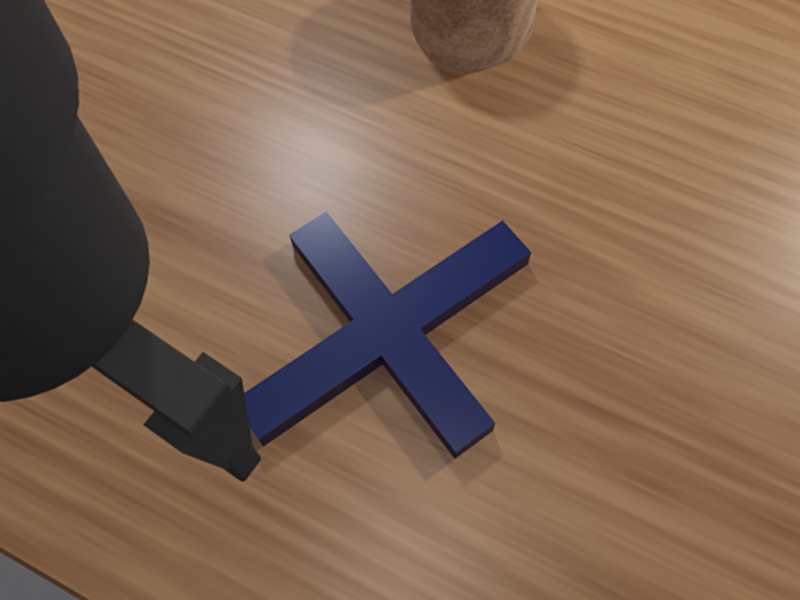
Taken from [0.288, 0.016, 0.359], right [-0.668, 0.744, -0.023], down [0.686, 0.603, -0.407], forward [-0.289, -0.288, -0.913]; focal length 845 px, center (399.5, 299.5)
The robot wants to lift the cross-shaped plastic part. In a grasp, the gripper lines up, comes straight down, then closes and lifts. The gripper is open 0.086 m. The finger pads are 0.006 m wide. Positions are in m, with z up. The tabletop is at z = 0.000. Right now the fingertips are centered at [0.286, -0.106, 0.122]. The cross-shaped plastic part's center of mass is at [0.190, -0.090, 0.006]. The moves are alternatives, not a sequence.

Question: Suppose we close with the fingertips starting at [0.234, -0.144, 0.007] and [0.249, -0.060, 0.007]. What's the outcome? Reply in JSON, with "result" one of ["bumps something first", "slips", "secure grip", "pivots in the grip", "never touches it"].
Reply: {"result": "secure grip"}

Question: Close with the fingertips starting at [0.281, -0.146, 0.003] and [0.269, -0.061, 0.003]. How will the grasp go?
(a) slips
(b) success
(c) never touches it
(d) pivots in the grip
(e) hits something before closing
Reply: c

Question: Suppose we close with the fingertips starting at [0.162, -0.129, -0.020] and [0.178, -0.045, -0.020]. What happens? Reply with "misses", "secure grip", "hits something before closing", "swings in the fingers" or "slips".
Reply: hits something before closing

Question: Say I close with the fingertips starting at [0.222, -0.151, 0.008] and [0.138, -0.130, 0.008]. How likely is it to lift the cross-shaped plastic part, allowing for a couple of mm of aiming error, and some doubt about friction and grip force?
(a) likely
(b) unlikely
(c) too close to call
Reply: a

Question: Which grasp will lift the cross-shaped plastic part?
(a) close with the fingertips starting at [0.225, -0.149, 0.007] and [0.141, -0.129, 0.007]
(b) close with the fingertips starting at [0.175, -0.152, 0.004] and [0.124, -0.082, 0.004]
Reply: (a)

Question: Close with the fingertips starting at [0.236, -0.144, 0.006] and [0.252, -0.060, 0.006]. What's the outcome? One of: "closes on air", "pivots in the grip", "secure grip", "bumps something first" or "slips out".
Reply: secure grip

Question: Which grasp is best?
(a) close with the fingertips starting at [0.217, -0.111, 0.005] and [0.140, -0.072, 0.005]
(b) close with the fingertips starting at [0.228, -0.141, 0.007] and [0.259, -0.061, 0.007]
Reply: (b)

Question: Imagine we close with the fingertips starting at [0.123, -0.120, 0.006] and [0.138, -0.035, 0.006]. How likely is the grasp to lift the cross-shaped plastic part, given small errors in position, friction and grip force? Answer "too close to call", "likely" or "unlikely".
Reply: likely
